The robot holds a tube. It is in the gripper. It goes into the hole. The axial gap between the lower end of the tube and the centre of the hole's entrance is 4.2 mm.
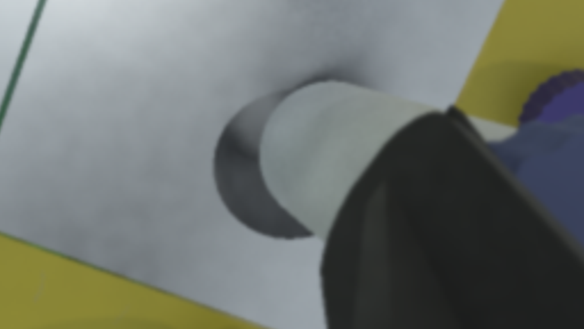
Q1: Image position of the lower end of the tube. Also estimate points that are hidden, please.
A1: (328, 152)
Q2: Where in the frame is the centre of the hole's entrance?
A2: (292, 166)
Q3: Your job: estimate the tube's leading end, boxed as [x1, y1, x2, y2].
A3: [265, 88, 389, 214]
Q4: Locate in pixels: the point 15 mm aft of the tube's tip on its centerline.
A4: (350, 163)
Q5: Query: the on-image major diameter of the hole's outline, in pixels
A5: 158
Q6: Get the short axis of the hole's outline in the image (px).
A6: 148
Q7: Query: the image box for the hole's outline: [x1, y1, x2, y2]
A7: [213, 89, 371, 239]
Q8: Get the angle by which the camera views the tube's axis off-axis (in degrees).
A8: 17
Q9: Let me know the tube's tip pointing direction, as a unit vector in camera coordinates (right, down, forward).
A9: [-0.16, -0.11, 0.98]
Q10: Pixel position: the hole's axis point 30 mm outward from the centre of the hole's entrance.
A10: (307, 225)
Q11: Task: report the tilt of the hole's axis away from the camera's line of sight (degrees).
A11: 20
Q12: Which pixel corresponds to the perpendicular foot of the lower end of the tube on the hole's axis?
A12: (294, 173)
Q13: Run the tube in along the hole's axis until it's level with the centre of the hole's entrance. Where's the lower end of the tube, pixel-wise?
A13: (325, 145)
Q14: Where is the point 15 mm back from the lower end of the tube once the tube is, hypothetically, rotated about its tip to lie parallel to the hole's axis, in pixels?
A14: (338, 178)
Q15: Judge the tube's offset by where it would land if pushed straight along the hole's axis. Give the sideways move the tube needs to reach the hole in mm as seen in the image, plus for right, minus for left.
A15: -7.4 mm
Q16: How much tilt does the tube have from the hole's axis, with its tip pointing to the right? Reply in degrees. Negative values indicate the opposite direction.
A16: -11
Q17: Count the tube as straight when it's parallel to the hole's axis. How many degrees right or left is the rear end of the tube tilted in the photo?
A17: 11° right.
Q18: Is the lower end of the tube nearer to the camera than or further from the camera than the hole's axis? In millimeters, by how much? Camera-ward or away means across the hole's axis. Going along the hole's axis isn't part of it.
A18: 2.1 mm nearer
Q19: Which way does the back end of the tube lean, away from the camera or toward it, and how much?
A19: Toward the camera, 7 degrees.
